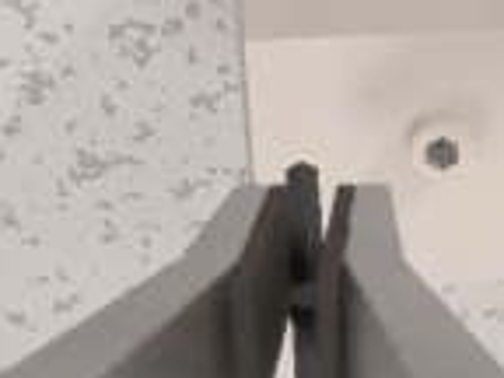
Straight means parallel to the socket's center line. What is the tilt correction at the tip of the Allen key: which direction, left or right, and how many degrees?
Left, 2°
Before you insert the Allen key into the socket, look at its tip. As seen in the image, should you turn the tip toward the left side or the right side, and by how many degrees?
The left side, 2 degrees
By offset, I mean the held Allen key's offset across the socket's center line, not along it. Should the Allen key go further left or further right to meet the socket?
right
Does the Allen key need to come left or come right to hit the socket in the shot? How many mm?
Right, 20 mm
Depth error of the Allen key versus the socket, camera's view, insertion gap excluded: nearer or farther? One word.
nearer
